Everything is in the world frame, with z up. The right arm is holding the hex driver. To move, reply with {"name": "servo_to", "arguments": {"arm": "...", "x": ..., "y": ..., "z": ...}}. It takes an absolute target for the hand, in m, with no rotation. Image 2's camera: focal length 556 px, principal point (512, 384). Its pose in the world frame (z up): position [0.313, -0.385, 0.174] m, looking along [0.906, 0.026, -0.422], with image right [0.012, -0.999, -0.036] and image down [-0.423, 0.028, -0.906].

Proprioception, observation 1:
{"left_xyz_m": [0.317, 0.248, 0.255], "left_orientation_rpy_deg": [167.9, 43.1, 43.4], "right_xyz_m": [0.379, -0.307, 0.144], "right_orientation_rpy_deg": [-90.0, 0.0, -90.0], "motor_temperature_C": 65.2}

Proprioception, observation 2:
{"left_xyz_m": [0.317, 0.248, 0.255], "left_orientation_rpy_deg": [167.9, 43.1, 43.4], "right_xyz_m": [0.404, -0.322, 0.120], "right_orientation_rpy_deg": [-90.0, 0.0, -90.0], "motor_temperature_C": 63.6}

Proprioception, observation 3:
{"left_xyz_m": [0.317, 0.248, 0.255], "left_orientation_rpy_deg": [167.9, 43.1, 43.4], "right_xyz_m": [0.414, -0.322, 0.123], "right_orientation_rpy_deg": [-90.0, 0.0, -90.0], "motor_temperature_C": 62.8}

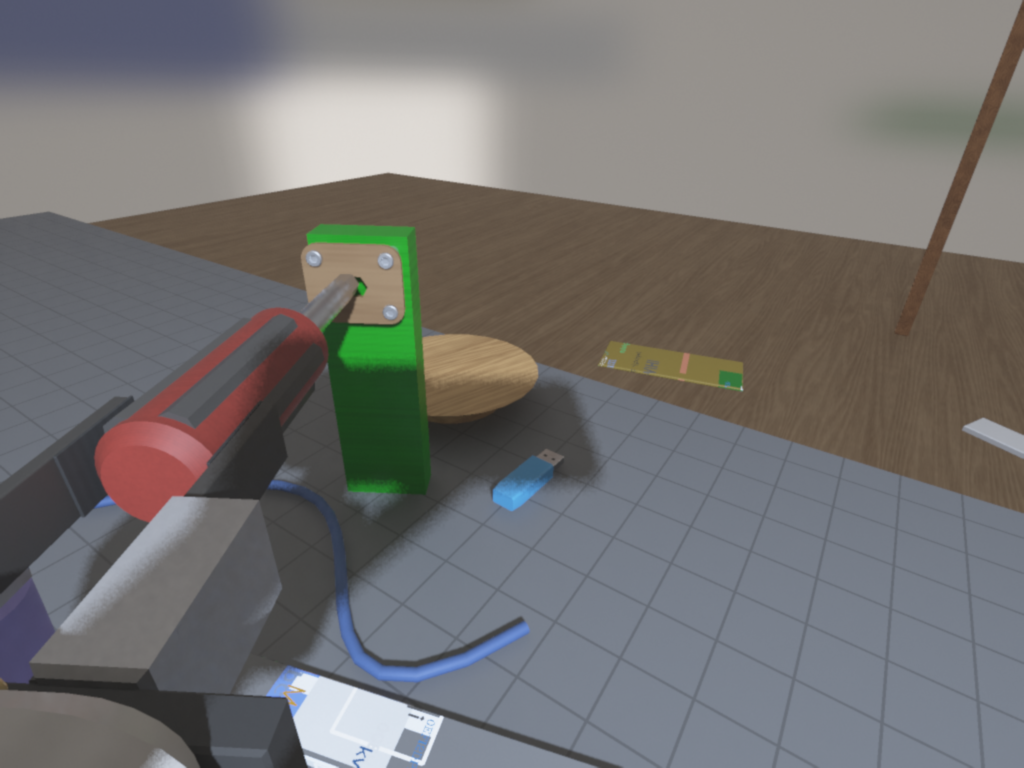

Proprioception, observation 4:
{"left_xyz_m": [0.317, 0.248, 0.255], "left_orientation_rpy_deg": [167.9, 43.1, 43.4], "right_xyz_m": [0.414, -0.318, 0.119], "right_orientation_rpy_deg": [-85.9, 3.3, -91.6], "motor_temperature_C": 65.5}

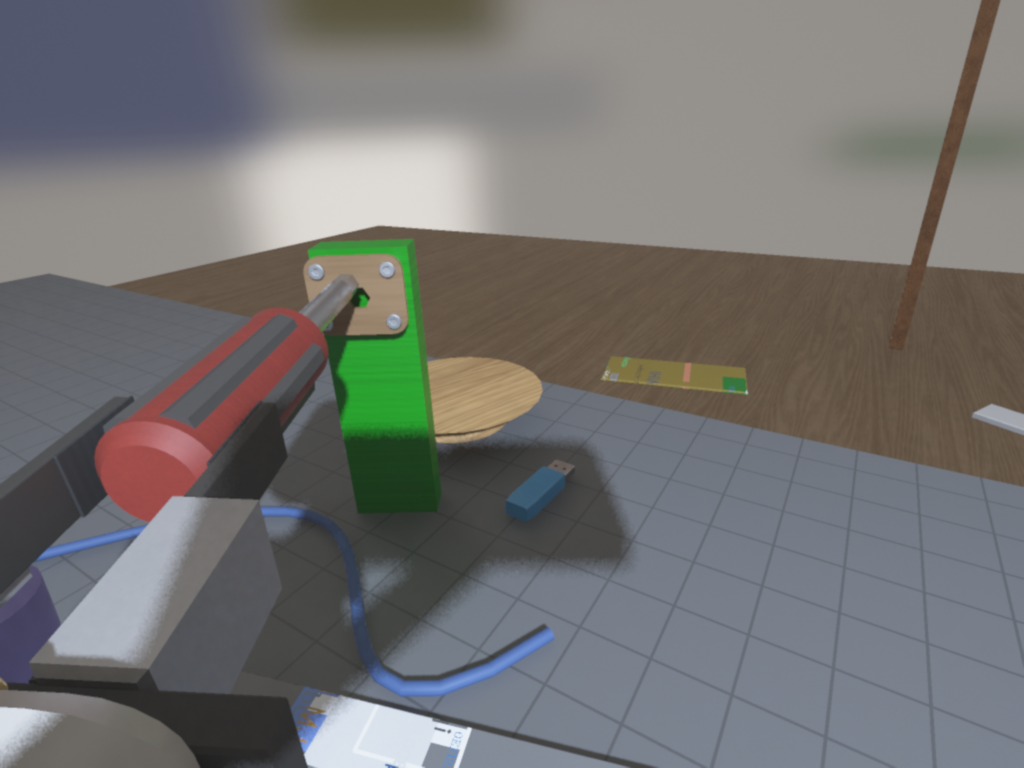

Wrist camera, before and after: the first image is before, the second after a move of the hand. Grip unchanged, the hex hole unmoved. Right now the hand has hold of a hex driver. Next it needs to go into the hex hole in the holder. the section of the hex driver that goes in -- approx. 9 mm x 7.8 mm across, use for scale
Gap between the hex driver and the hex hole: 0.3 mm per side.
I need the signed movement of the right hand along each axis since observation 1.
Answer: [0.035, -0.011, -0.025]
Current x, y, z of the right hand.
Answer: [0.414, -0.318, 0.119]
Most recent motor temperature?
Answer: 65.5 C
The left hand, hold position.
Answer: {"name": "servo_to", "arguments": {"arm": "left", "x": 0.317, "y": 0.248, "z": 0.255}}
